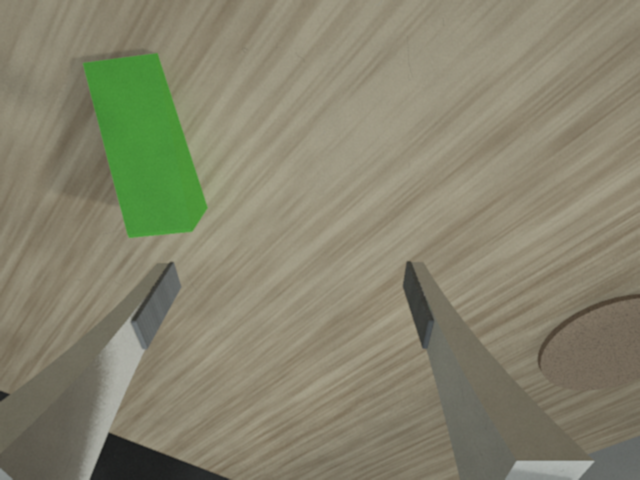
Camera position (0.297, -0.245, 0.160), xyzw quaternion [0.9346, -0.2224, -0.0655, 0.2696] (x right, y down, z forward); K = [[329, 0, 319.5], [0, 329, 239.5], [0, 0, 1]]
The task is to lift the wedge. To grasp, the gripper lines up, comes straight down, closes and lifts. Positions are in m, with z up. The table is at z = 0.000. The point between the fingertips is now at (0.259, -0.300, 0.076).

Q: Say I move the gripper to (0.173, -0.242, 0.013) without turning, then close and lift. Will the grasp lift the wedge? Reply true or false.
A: false

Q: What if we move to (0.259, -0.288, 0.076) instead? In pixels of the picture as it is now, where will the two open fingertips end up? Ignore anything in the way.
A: (152, 246) and (391, 245)

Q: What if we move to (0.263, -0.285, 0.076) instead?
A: (158, 233) and (403, 232)
